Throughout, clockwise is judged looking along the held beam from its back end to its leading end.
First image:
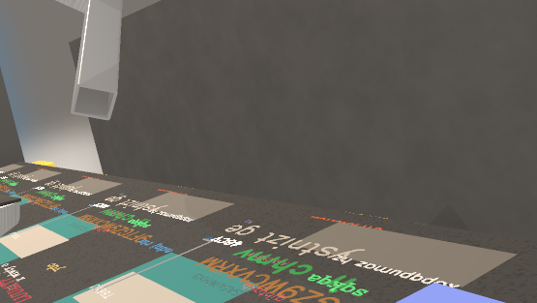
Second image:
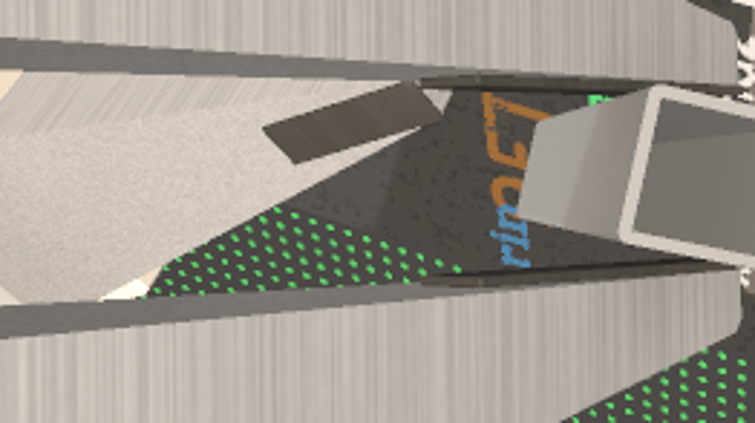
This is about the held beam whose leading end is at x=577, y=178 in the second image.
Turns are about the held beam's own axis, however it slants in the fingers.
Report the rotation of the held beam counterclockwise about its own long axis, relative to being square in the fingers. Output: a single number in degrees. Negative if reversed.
-13.0

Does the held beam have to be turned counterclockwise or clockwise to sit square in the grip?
Counterclockwise

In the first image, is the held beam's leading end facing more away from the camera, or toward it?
Toward
